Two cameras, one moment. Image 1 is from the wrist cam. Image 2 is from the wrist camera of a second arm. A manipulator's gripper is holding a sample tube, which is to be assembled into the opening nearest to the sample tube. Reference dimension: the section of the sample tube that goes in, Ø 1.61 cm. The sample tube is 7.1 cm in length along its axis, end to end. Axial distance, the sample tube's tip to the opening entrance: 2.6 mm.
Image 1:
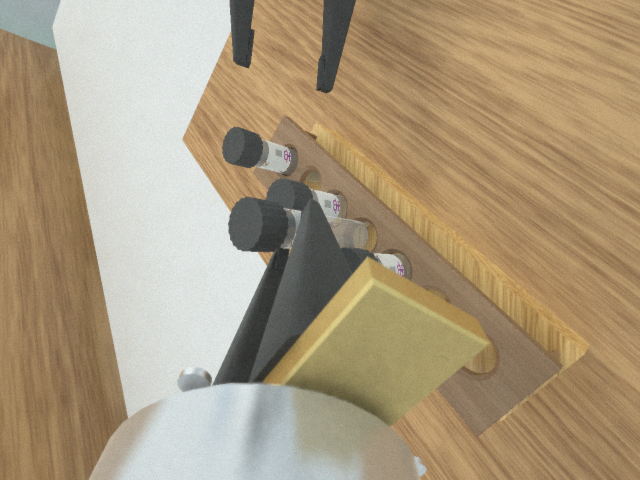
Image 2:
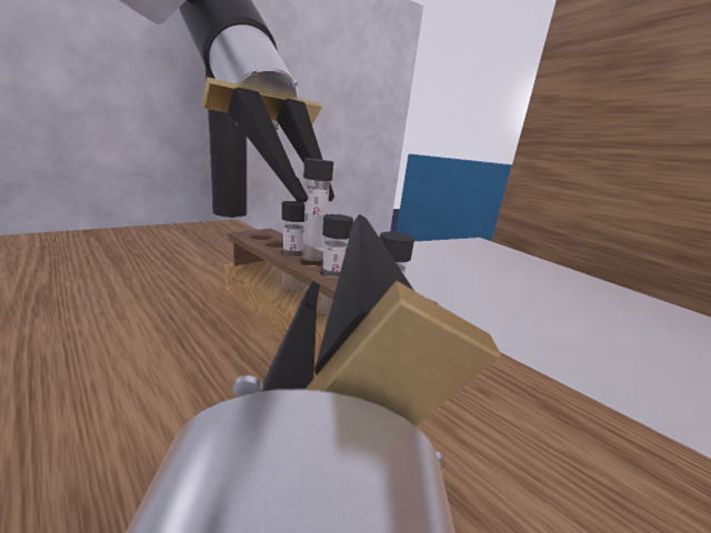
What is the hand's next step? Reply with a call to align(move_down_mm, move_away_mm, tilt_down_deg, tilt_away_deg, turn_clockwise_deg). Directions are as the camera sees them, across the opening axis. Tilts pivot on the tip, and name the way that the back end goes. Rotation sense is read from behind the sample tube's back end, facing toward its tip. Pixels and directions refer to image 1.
align(0.5, -0.7, 0, 0, 0)
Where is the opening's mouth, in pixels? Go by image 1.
(360, 237)
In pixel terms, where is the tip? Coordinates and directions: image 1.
(356, 236)
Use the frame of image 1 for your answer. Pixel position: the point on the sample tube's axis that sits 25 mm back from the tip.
(325, 233)
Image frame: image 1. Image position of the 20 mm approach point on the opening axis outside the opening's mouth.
(336, 235)
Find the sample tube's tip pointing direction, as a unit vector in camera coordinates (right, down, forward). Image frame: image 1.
[0.64, 0.06, 0.76]
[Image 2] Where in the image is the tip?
(313, 258)
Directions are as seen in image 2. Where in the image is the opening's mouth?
(312, 261)
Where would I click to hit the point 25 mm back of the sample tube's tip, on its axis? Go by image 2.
(315, 226)
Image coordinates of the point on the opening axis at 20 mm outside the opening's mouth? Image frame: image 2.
(313, 236)
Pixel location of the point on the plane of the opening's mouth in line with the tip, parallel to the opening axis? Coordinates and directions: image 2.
(312, 261)
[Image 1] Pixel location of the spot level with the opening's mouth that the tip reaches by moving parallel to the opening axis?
(358, 236)
